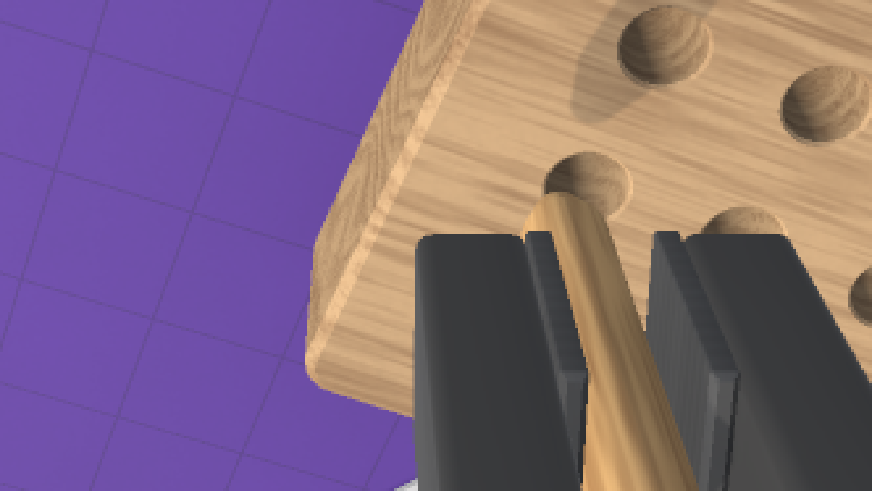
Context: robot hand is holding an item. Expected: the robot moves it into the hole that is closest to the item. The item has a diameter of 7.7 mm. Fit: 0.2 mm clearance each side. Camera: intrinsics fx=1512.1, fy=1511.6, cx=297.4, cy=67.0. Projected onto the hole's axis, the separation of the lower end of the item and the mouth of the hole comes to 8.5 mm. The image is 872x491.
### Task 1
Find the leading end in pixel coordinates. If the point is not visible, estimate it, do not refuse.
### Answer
[557, 212]
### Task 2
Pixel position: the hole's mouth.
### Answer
[587, 189]
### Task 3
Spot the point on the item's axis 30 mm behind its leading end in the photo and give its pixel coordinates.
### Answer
[612, 404]
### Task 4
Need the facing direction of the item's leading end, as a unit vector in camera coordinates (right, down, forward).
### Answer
[0.03, -0.38, 0.93]
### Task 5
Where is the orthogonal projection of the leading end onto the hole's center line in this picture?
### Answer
[597, 240]
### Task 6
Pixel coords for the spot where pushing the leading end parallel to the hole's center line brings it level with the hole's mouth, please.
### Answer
[549, 162]
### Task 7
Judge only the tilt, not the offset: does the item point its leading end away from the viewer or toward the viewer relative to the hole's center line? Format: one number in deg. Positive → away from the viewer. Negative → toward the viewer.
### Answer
6
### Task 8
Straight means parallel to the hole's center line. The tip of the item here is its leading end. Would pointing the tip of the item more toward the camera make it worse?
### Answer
No
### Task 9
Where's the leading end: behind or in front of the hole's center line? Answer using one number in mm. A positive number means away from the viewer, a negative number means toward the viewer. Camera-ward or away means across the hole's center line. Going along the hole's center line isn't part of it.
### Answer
-3.8
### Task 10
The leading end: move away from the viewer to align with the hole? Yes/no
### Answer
yes
